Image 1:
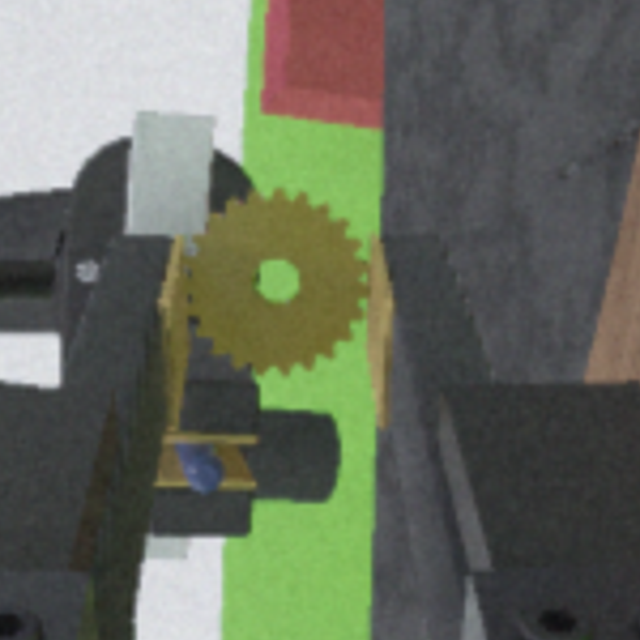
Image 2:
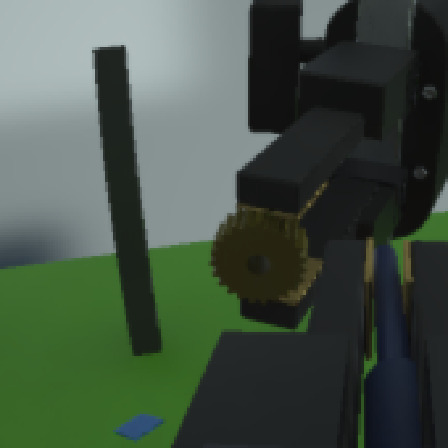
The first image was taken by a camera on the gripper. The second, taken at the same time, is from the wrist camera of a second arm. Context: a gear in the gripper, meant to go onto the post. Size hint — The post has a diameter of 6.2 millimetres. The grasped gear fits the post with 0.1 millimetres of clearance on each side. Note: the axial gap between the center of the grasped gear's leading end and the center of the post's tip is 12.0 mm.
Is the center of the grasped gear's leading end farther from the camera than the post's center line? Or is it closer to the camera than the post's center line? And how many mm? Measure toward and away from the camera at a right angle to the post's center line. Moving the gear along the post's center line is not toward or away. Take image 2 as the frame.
12.2 mm farther
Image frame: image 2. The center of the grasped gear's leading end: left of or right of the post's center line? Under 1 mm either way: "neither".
Left
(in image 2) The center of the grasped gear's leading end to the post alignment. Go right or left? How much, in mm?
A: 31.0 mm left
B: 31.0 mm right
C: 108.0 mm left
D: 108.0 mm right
B
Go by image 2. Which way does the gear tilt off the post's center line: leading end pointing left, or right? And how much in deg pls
3.0° right
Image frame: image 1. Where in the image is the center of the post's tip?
(206, 475)
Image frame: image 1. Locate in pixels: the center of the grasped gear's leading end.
(278, 278)
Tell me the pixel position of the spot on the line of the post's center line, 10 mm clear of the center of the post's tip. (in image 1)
(214, 492)
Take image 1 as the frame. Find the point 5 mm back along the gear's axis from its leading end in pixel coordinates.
(277, 280)
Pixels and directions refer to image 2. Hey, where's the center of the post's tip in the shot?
(384, 254)
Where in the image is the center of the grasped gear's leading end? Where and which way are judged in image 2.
(258, 264)
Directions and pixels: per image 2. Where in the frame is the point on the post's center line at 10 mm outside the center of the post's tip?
(382, 240)
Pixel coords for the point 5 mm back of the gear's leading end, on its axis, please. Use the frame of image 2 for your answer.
(260, 254)
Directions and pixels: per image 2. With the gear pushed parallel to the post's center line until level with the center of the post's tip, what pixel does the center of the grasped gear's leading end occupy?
(252, 283)
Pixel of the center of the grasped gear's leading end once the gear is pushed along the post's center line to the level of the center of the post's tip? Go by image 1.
(265, 271)
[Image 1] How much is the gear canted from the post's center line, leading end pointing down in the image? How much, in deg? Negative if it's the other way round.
2.0
